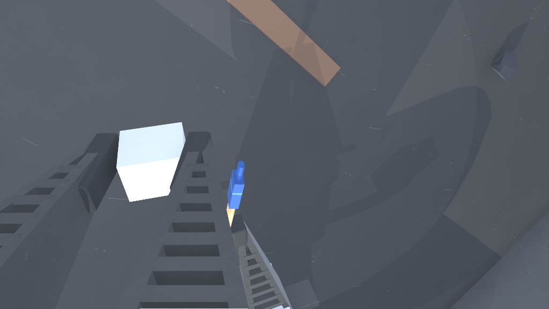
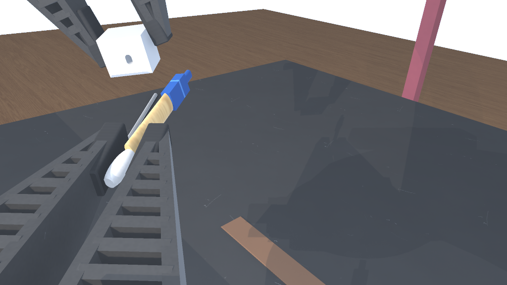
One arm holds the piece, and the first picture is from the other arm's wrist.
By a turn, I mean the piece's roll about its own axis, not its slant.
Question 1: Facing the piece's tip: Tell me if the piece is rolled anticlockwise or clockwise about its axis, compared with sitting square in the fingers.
Clockwise

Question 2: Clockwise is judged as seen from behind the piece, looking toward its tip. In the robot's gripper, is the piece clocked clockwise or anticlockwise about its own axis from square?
Anticlockwise
